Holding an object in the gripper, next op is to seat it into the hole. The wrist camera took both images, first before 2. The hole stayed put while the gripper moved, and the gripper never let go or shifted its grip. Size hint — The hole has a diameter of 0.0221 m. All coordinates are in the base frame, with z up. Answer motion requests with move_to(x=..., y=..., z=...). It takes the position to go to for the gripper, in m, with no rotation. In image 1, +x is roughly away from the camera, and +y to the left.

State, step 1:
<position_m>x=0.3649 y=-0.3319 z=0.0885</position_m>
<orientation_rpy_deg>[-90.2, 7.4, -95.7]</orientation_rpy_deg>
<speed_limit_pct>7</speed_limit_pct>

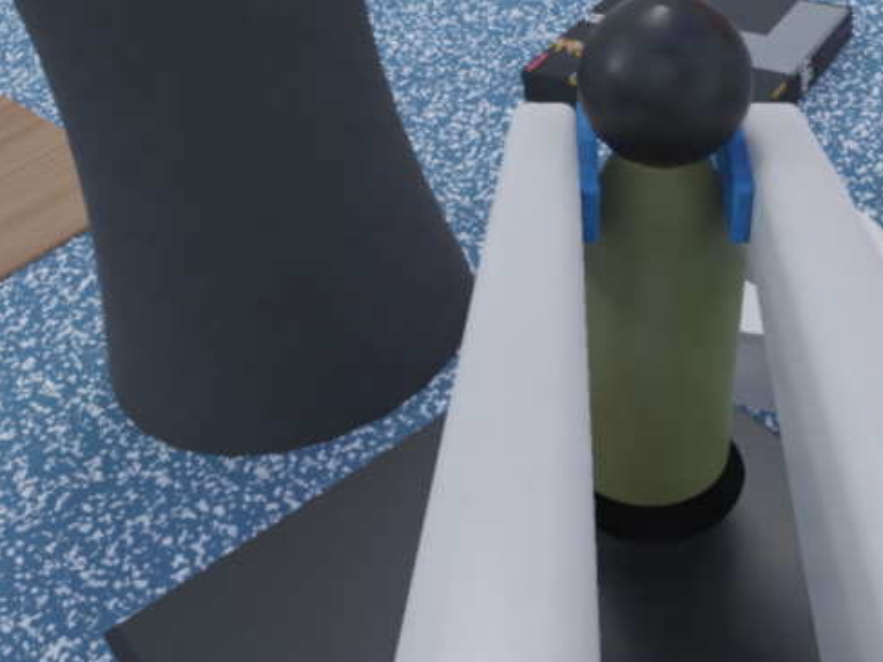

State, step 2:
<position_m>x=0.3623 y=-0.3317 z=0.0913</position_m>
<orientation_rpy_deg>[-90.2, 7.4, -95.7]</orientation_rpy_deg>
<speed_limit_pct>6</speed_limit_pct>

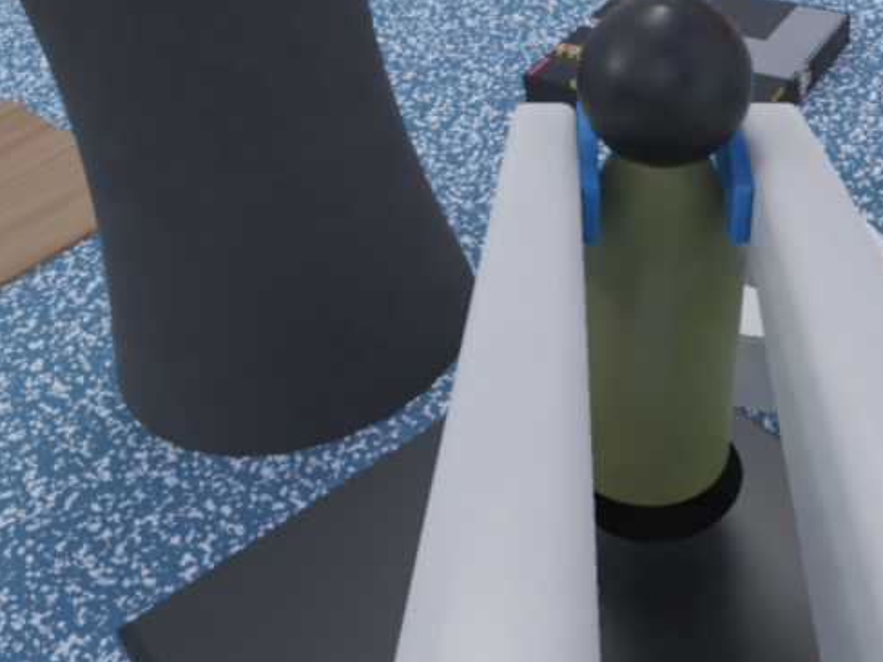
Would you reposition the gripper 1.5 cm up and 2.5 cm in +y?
move_to(x=0.3623, y=-0.3067, z=0.1063)
